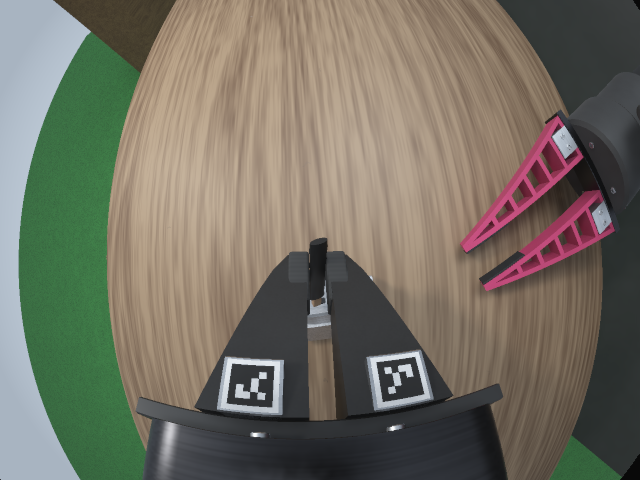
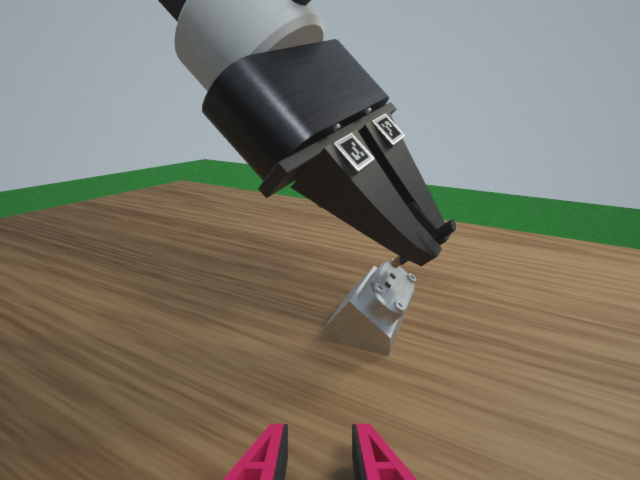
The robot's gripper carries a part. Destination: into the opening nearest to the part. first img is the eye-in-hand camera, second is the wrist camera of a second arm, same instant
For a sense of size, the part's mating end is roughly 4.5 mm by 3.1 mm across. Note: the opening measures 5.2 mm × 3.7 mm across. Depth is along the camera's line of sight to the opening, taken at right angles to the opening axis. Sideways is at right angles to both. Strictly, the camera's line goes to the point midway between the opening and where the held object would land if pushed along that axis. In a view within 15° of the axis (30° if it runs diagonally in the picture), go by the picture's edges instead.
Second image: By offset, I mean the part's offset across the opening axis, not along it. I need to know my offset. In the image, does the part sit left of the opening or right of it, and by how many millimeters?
Left of it, 4.0 mm

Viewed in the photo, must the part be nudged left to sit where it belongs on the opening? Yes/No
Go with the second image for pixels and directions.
No

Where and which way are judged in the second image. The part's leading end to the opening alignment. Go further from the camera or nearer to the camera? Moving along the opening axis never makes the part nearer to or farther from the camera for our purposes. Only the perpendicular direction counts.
Nearer

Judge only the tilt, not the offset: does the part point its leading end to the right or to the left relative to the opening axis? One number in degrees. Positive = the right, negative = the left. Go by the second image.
-10

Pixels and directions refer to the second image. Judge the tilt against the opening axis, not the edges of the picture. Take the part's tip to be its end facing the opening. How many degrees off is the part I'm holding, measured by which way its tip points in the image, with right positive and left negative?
-10°

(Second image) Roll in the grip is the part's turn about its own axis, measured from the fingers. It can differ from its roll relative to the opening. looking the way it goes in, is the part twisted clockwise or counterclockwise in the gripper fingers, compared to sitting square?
counterclockwise

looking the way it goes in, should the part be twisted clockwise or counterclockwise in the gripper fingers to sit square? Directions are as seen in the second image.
clockwise

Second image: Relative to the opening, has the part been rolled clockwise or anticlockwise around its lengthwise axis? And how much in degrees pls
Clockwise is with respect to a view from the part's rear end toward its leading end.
Can't tell exactly from this view: probably between 13° anticlockwise and 43° anticlockwise. A closer look or another angle would help.

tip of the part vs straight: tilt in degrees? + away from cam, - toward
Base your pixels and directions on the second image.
+14°
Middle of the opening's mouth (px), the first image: (321, 301)
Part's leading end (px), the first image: (316, 303)
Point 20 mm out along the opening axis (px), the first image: (312, 283)
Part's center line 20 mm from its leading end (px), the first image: (317, 279)
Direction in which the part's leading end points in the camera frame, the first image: [-0.01, 0.79, 0.62]
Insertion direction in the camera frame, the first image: [0.25, 0.66, 0.71]
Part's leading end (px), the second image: (393, 264)
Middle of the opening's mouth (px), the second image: (392, 276)
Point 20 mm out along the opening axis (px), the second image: (416, 251)
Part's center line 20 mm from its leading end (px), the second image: (419, 247)
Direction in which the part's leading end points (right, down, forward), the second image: [-0.54, 0.49, 0.68]
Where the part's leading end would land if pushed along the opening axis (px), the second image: (388, 270)
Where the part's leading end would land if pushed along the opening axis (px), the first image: (318, 307)
